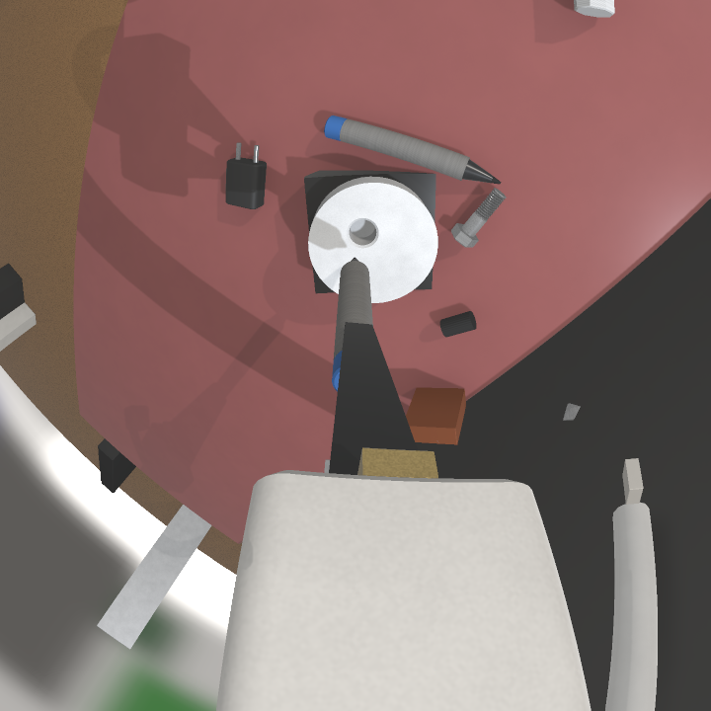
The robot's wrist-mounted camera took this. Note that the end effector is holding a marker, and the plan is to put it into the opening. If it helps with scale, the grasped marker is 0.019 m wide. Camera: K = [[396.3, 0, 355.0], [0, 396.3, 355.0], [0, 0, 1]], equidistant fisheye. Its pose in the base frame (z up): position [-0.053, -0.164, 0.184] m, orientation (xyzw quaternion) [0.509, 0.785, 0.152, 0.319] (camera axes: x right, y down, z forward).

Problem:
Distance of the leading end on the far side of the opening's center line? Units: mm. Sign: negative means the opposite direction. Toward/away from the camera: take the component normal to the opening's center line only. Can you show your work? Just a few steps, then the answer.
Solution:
Leading end at [354, 258], opening at [362, 233]
Gap along the axis ≈ 14.9 mm
Pushed straight in, it lands at [354, 251]
Its miss has a component of 17.7 px to the far side
Scale that way ≈ 1.26 px/mm
Offset = 17.7 / 1.26 = 14.0 mm
=> 14.0
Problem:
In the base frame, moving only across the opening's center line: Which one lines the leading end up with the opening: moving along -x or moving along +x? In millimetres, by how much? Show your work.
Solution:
Move right ≈ 6.2 mm, along [-0.30, 0.89, -0.35]
Move to the far side ≈ -14.1 mm, along [0.95, 0.32, 0.01]
x: 6.2 × -0.3 + -14.1 × 0.95 = -15.3 mm
=> 15.3 mm -x
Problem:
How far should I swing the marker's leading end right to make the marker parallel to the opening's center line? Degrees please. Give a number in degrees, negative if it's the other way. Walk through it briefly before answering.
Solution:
Leading end at [354, 258]
50 mm back along its center line: [354, 289]
If it were straight, that would be at [354, 289]
The difference has a component of 0.0 px left
At about 1.66 px/mm, that's 0.0 / 1.66 = 0.0 mm
Its rear end leans asin(0.0 / 50) = 0° that way
=> 0
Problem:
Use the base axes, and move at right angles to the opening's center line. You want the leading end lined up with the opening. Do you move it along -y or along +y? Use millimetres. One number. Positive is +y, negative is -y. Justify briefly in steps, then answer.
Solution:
Move right ≈ 6.2 mm, along [-0.30, 0.89, -0.35]
Move to the far side ≈ -14.1 mm, along [0.95, 0.32, 0.01]
y: 6.2 × 0.89 + -14.1 × 0.32 = 1.0 mm
=> 1.0
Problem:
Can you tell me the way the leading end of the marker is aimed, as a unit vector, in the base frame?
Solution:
[0.12, -0.33, -0.94]
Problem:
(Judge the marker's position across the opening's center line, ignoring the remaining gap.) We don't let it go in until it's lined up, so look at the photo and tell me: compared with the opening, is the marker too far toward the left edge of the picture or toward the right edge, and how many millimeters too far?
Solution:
Toward the left edge, 6.2 mm
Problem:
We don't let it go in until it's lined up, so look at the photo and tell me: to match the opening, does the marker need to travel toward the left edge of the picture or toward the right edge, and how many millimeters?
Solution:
Toward the right edge, 6.2 mm
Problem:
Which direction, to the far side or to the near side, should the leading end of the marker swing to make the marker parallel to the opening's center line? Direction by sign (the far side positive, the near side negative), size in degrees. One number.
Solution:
0
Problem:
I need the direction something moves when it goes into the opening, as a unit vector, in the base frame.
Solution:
[0.12, -0.33, -0.94]
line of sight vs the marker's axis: 22°
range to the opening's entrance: 29.5 cm
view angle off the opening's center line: 18°
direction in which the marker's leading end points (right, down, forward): [0.00, -0.59, 0.81]
